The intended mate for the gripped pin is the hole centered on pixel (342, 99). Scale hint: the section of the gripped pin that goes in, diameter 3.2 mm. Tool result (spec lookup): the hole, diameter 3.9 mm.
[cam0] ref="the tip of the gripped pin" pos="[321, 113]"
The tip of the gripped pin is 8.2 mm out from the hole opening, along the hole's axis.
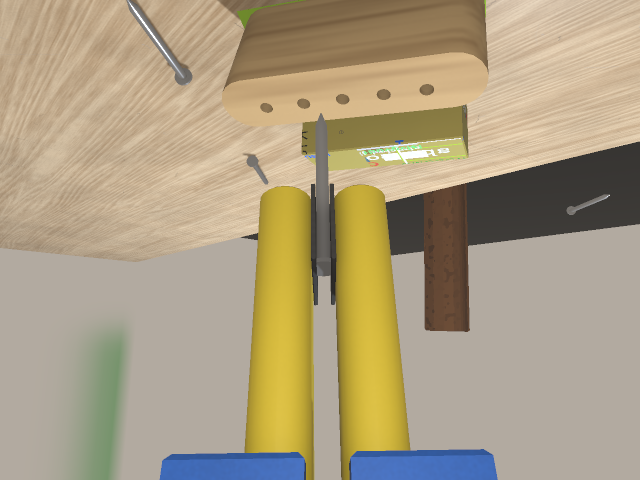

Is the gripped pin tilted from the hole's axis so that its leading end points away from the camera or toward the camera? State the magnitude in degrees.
1° away
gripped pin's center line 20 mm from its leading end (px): [322, 170]
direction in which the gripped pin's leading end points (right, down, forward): [-0.01, -0.85, 0.53]

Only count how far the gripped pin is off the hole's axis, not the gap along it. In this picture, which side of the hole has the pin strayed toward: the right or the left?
It has strayed toward the left.
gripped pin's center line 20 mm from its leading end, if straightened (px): [310, 170]

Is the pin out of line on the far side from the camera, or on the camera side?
On the camera side, 1 mm.

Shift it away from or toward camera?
Away
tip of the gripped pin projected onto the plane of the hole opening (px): [325, 93]
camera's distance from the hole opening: 14.7 cm
